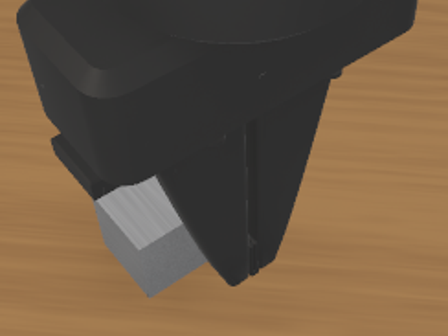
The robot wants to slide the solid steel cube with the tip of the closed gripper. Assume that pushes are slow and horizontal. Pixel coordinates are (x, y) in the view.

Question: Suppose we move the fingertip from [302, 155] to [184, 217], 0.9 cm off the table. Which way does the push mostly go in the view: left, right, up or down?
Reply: left

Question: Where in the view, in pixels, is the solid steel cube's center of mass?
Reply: [157, 225]

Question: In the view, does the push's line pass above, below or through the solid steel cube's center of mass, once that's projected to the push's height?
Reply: Through it

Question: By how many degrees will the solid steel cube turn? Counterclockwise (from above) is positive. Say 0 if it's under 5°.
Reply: 0
